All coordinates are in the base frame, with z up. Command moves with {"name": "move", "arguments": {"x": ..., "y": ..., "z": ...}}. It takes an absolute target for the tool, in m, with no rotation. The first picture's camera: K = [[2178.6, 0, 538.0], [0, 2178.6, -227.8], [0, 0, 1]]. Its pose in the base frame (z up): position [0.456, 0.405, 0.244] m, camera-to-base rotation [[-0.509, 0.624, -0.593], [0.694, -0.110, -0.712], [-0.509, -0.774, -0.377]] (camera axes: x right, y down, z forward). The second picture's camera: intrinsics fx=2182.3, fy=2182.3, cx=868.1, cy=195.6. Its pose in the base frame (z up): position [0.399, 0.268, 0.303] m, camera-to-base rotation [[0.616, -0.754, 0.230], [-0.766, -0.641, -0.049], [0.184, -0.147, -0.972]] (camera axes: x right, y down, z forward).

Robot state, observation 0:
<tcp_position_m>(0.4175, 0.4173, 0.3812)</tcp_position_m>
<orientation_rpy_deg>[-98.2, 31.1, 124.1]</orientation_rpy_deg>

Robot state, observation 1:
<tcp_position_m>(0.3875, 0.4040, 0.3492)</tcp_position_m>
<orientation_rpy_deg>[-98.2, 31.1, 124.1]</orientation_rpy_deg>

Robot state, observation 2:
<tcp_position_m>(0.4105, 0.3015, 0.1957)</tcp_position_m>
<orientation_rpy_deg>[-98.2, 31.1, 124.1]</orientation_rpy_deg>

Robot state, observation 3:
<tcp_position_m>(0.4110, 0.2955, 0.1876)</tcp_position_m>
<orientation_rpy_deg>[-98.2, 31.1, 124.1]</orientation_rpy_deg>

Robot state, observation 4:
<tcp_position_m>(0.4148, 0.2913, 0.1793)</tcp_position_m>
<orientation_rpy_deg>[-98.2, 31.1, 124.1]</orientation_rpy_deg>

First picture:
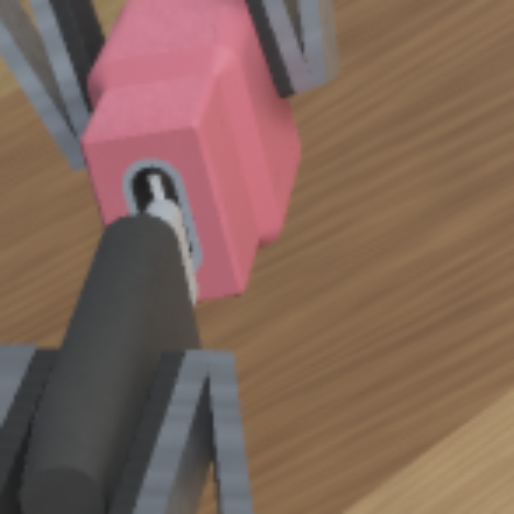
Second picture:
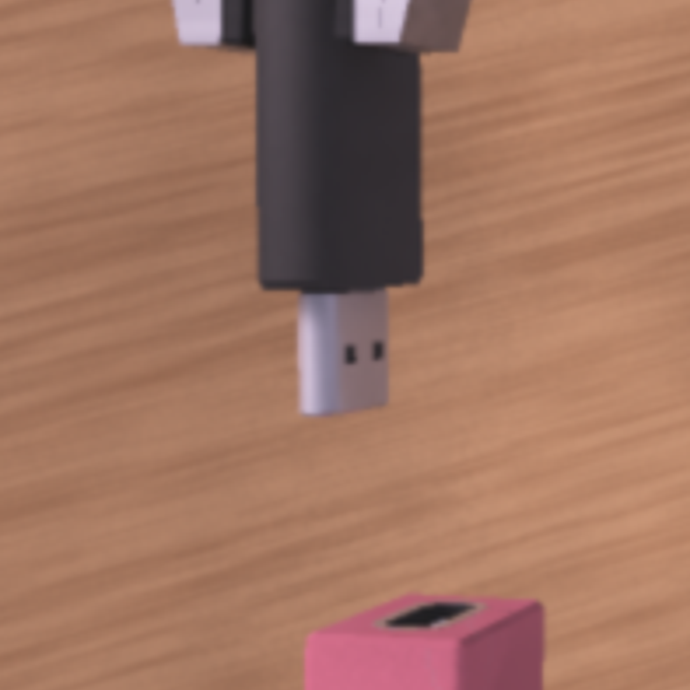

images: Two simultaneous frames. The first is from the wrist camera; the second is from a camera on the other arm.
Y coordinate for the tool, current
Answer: 0.2913
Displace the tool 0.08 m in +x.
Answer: {"name": "move", "arguments": {"x": 0.4948, "y": 0.2913, "z": 0.1793}}
